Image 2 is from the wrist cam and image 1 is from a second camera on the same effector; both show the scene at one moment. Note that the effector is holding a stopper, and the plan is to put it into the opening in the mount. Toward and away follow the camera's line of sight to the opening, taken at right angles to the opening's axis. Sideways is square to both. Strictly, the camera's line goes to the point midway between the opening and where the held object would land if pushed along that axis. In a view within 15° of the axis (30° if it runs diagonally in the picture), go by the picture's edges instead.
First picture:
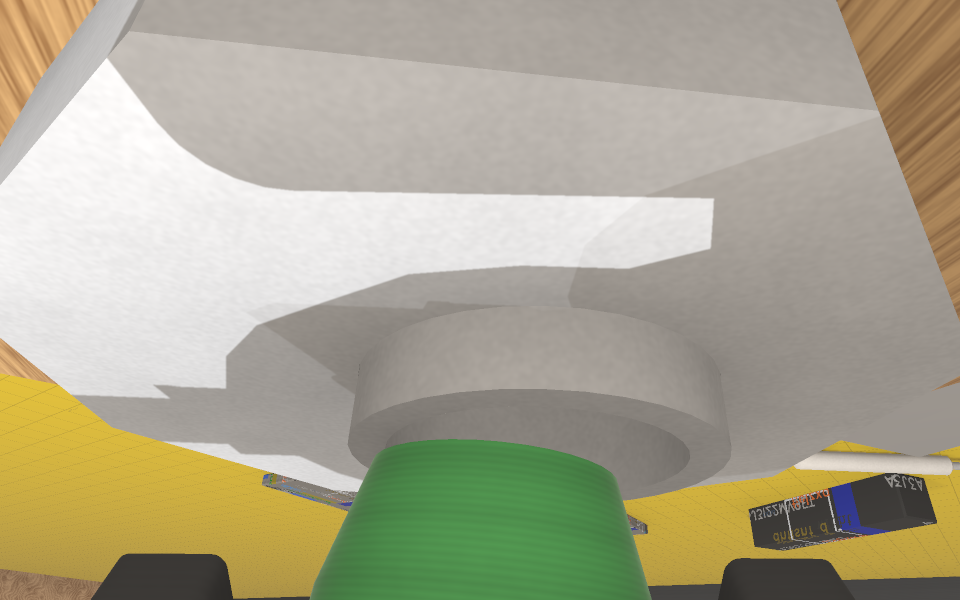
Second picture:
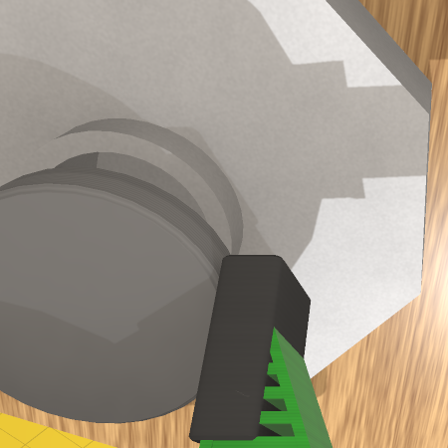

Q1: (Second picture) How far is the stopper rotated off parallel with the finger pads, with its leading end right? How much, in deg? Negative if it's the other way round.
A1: -5
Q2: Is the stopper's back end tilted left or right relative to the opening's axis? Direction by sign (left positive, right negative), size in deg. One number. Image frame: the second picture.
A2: -1
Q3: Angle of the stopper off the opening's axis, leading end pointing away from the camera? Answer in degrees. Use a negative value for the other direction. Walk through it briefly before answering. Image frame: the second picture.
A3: If it were straight, the stopper would be seen about 37° from end-on
It's seen about 34° from end-on
Its back end leans 37 - 34 = 3° towards the camera, so its leading end points away from the camera
So: +3
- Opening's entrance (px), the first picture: (534, 461)
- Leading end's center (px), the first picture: (493, 477)
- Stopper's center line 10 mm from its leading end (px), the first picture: (485, 579)
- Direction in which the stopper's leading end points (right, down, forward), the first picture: [0.09, -0.87, 0.49]
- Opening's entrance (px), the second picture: (124, 231)
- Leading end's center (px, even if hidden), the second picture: (145, 248)
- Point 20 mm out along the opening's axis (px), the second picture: (71, 283)
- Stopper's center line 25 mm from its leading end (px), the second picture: (85, 317)
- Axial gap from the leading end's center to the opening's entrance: 2.6 mm
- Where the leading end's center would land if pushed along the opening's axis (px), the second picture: (150, 242)
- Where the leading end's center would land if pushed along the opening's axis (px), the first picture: (494, 452)
